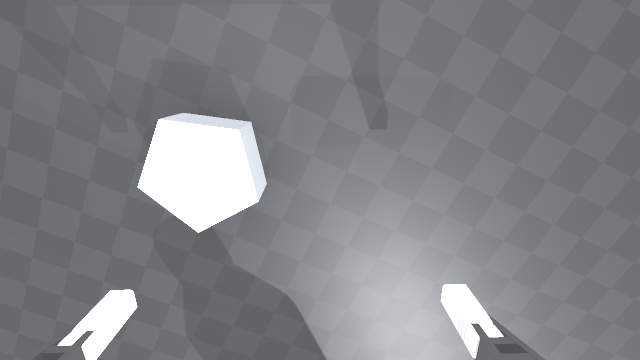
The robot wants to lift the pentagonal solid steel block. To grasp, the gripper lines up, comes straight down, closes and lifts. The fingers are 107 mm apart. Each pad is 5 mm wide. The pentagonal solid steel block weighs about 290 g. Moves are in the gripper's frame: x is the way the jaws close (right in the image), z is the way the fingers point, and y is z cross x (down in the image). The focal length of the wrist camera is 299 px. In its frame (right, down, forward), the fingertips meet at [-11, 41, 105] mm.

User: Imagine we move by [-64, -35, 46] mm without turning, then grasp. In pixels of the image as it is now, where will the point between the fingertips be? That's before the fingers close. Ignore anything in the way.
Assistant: [154, 165]

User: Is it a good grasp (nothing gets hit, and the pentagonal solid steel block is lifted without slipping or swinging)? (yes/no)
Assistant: yes

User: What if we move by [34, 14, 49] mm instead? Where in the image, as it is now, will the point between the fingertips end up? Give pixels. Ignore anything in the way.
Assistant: [363, 251]
